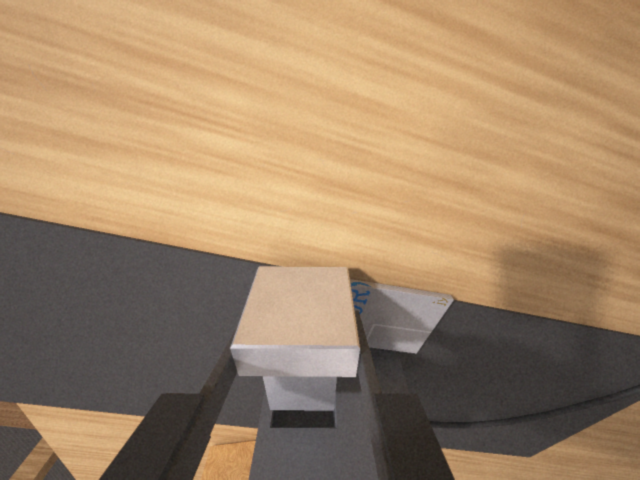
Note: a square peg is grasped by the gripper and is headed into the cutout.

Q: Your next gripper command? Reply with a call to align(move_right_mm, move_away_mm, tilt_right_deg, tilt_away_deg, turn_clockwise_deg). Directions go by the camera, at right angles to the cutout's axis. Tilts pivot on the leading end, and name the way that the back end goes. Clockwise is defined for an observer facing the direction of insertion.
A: align(0.3, 0.2, 0, 0, 0)

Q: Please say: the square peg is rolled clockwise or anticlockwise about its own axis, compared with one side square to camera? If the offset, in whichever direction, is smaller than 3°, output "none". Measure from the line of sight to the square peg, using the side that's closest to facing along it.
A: Clockwise
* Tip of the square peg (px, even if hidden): (304, 378)
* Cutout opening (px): (305, 392)
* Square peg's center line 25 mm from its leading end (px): (302, 357)
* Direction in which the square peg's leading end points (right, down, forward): [-0.01, 0.85, 0.53]
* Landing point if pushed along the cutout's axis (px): (304, 392)
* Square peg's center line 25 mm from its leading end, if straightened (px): (302, 357)
